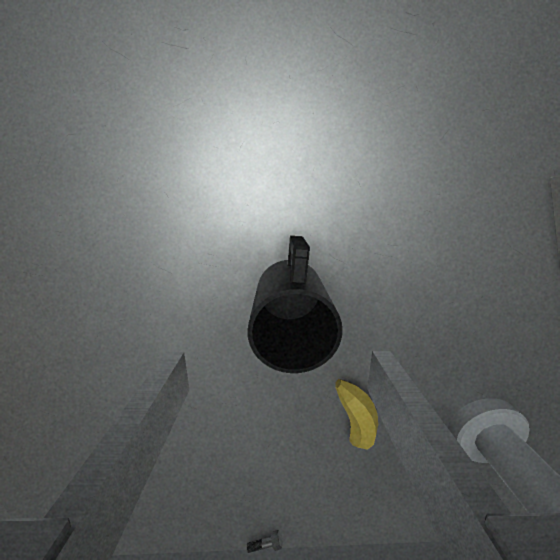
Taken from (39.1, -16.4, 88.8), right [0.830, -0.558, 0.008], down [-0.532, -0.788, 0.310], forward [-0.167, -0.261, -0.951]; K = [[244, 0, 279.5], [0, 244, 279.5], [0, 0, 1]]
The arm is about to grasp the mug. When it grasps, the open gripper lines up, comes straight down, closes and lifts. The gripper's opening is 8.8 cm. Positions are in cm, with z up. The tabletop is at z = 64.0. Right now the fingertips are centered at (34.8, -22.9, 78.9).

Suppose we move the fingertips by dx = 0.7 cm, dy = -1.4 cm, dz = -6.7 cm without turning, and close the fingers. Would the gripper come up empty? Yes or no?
No

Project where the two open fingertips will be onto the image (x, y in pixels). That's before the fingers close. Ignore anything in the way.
(239, 319) and (355, 319)

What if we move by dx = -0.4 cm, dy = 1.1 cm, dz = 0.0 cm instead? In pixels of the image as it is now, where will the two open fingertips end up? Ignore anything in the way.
(166, 358) and (350, 357)

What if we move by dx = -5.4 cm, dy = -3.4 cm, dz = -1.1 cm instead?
(162, 439) and (308, 438)
